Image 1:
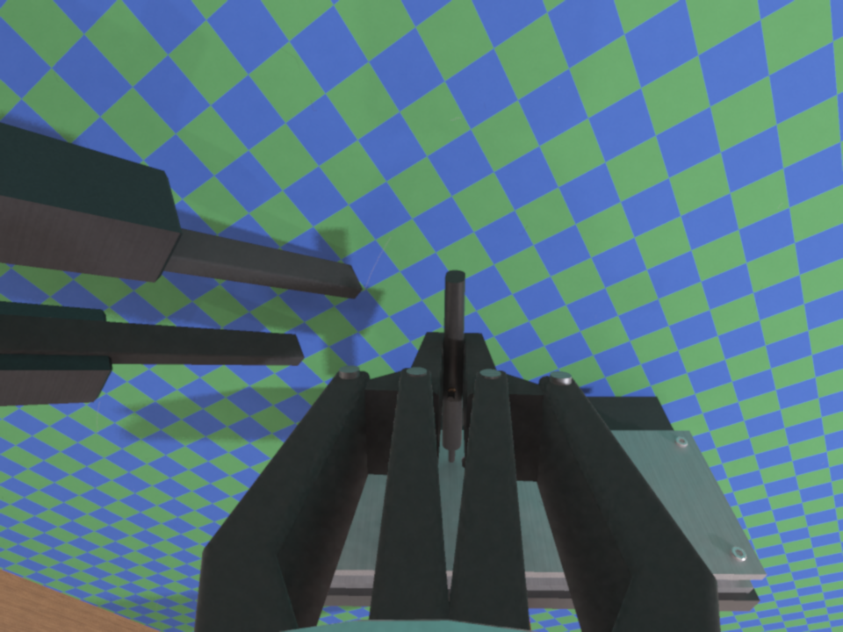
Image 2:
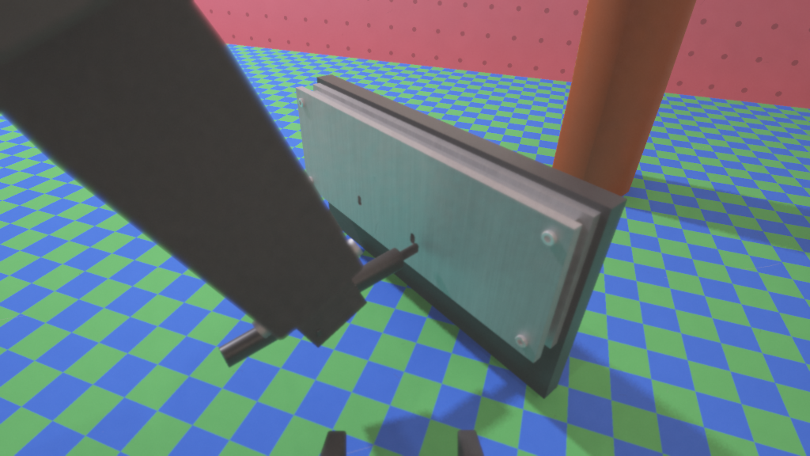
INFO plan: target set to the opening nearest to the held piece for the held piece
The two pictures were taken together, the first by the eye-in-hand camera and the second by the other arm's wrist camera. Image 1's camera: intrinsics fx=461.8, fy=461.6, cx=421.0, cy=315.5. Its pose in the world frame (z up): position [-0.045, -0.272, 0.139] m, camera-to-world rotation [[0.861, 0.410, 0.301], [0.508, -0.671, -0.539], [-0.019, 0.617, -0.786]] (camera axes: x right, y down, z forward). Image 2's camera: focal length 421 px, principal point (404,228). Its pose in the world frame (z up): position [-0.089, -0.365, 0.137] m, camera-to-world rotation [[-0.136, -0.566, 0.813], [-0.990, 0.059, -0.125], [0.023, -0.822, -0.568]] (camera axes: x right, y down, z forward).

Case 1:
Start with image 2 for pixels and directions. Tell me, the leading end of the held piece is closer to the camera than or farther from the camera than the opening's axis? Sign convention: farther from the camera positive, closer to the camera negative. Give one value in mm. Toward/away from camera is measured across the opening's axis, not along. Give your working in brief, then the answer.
Image 2: tip at (416,247), opening at (412,238)
Image 1: tip at (451,457), opening at (465,462)
Let g be the gap along the axis, d the offset away from image 2's camera, and s the offset downward in image 2
s ≈ 3.7 mm
In image 2 it looks 0.0 mm out along the axis: 0.84 g + 0.54 d - 0.01 s = 0.0
In image 1 it looks -4.9 mm across the axis (right is positive): 0.62 d - 0.78 s = -4.9
Solving: g = 2.1 mm, d = -3.2 mm
Answer: -3.2
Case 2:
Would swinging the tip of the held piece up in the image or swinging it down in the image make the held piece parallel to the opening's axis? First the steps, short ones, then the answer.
Tip at (416,247)
50 mm back along its center line: (295,316)
If it were straight, that would be at (293,308)
The difference has a component of 8.6 px down in the image
At about 3.24 px/mm, that's 8.6 / 3.24 = 2.7 mm
Its rear end leans asin(2.7 / 50) = 3° that way, so its tip points up in the image
Answer: Down
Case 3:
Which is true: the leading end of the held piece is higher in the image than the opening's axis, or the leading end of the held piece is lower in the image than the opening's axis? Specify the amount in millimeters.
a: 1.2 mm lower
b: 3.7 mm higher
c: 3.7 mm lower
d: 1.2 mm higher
c
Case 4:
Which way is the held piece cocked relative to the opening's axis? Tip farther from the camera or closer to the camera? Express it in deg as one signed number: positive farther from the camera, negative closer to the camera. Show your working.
If it were straight, the held piece would be seen about 57° from end-on
It's seen about 60° from end-on
Its rear end leans 60 - 57 = 3° farther from the camera, so its tip points closer to the camera
Answer: -3
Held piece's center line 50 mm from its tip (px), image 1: (453,345)
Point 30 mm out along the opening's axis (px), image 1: (468,405)
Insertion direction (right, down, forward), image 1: [0.02, 0.79, 0.62]
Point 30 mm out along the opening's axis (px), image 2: (345,270)
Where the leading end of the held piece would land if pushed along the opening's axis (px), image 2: (420,245)
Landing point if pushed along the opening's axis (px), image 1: (451,461)
